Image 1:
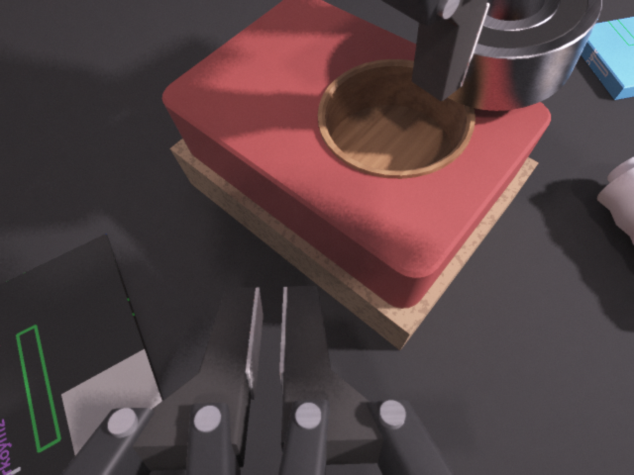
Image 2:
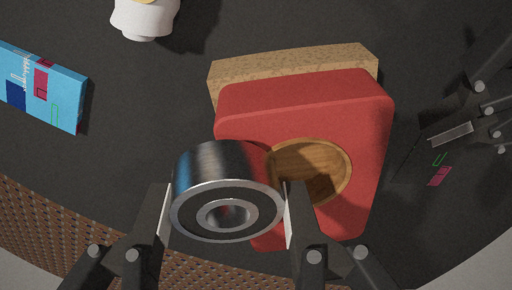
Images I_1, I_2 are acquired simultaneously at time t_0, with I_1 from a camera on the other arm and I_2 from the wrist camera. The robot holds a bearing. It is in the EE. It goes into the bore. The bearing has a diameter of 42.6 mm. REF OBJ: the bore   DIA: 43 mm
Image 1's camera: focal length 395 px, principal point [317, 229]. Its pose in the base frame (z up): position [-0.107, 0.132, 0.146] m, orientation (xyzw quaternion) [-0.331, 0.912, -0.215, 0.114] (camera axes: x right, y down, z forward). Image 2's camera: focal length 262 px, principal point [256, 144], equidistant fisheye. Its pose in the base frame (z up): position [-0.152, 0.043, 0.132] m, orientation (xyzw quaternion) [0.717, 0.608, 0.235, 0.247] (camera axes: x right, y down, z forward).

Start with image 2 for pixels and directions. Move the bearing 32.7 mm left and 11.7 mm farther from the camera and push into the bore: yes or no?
No. That move goes the wrong way. Swing the bearing's rear end 6 degrees left and 3 degrees closer to the camera, pivoting on its leading end. Move the bearing 32.7 mm right and 11.7 mm farther from the camera. Then guide it straight in.
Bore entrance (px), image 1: [394, 111]
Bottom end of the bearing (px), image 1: [495, 56]
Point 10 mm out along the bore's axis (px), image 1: [398, 86]
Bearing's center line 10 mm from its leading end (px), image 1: [503, 28]
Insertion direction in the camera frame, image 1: [0.07, 0.47, 0.88]
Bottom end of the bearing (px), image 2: [224, 178]
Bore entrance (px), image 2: [301, 180]
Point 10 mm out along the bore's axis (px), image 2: [305, 197]
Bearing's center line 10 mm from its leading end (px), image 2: [226, 198]
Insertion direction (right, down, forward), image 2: [-0.04, -0.64, 0.77]
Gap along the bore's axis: 5.9 mm
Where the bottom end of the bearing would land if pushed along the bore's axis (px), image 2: [225, 168]
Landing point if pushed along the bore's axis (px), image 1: [489, 72]

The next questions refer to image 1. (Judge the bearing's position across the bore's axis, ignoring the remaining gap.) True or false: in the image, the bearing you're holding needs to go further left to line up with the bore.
True

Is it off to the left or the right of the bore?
right
